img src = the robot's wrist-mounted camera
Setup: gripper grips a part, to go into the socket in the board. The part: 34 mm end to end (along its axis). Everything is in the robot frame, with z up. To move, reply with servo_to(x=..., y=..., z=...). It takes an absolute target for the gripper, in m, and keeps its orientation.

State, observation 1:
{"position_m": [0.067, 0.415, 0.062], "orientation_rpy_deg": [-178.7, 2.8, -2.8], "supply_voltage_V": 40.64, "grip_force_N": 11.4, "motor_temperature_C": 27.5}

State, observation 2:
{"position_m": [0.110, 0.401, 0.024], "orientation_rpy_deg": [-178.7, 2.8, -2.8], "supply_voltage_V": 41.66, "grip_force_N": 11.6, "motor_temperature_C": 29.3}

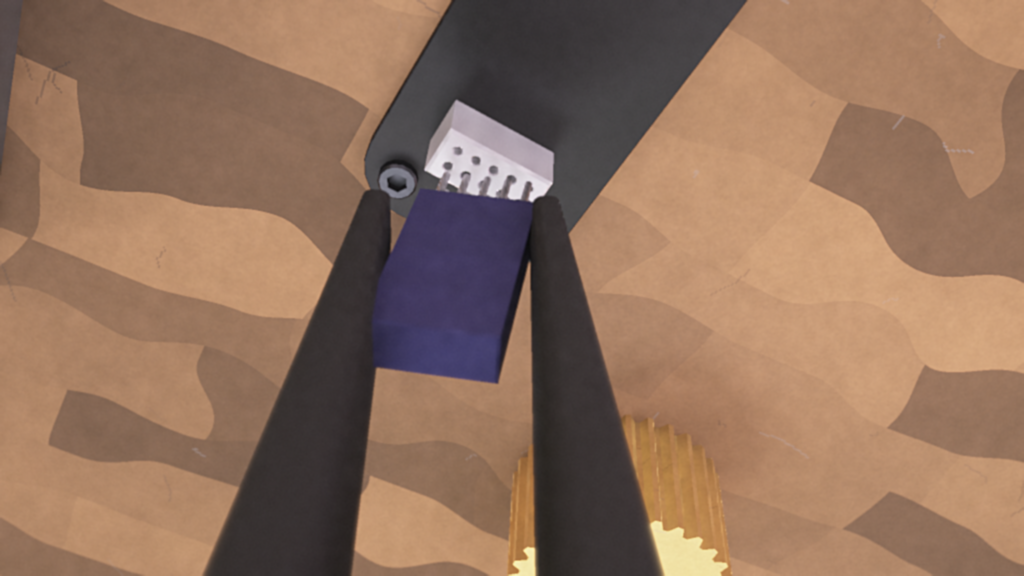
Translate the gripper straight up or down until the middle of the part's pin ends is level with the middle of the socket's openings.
servo_to(x=0.110, y=0.401, z=0.021)
